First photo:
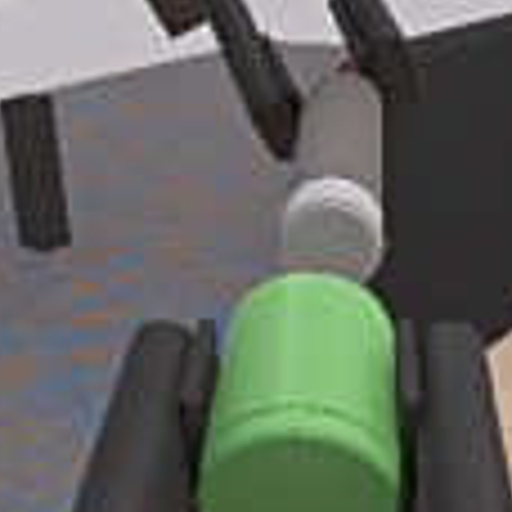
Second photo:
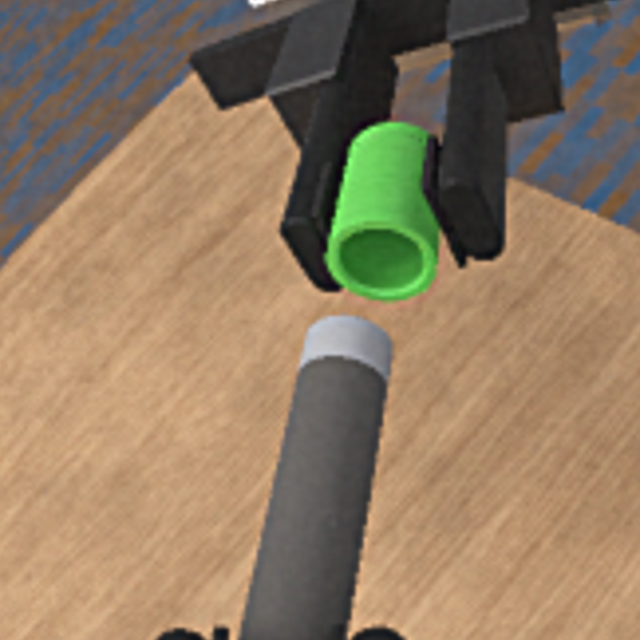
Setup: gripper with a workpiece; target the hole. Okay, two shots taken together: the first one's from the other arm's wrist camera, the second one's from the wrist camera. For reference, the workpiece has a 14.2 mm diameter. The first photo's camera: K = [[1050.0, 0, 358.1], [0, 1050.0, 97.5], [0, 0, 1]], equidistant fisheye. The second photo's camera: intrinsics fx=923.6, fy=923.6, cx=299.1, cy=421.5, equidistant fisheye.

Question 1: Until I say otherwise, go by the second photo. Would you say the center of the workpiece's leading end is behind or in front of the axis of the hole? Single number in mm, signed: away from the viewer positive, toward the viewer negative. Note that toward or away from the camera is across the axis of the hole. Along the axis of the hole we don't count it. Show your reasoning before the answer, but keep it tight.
The second photo: leading end at [350, 340], hole at [381, 263]
The first photo: leading end at [329, 249], hole at [310, 344]
Let g be the gap along the axis, d the offset away from the second photo's camera, and s the offset to the right in the second photo
s ≈ -2.8 mm
In the second photo it looks 13.0 mm out along the axis: 0.7 g + 0.71 d + 0.01 s = 13.0
In the first photo it looks 13.0 mm out along the axis: 0.55 g - 0.68 d - 0.48 s = 13.0
Solving: g = 19.8 mm, d = -1.1 mm
Answer: -1.1
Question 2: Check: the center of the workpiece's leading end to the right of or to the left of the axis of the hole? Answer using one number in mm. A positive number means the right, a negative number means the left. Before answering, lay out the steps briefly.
Leading end at [350, 340], hole at [381, 263]
Gap along the axis ≈ 19.8 mm
Pushed straight in, it lands at [366, 255]
Its miss has a component of 16.2 px to the left
Scale that way ≈ 5.71 px/mm
Offset = 16.2 / 5.71 = 2.8 mm
Answer: -2.8
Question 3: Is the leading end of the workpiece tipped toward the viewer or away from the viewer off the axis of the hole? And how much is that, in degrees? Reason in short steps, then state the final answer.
If it were straight, the workpiece would be seen about 50° from end-on
It's seen about 51° from end-on
Its tail end leans 51 - 50 = 1° away from the viewer, so its leading end points toward the viewer
Answer: 1 degree toward
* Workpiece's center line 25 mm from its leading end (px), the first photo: [336, 178]
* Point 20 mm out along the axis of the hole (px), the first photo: [316, 264]
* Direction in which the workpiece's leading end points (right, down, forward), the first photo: [-0.02, 0.31, -0.95]
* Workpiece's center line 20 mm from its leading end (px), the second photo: [330, 443]
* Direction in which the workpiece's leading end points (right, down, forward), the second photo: [0.18, -0.82, 0.55]
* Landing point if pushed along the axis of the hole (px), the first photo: [325, 327]
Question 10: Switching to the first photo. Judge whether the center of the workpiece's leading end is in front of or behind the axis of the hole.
In front
